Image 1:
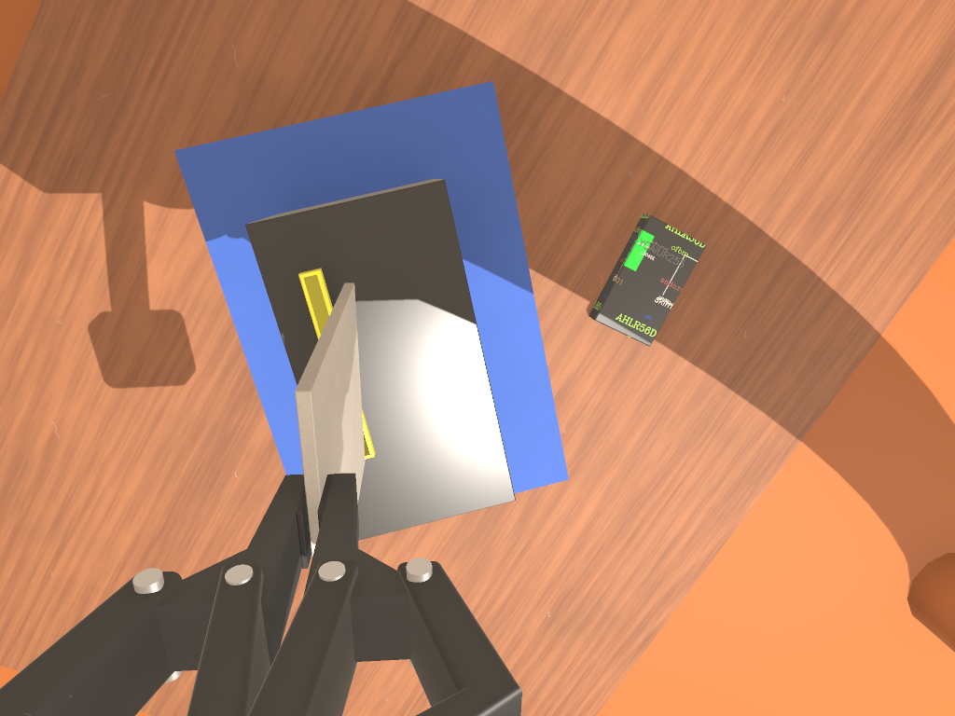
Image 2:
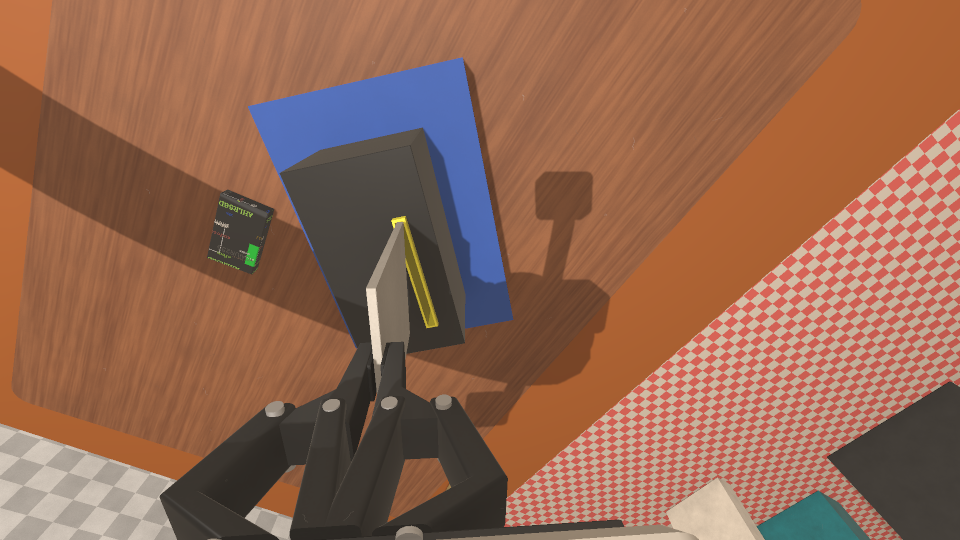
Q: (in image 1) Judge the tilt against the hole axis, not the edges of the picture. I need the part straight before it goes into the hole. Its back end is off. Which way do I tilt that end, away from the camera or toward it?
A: Toward the camera.
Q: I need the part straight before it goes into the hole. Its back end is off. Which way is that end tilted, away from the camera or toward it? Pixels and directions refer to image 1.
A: Away from the camera.
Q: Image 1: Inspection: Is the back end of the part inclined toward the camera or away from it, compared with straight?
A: The back end is inclined 6° away from the camera.
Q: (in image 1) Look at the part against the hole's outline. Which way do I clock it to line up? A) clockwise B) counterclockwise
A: B
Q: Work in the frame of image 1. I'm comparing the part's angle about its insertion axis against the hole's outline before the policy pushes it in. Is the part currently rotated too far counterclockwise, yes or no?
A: No.
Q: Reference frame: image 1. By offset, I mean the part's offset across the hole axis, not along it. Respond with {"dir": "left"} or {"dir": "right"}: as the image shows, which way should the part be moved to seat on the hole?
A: {"dir": "left"}
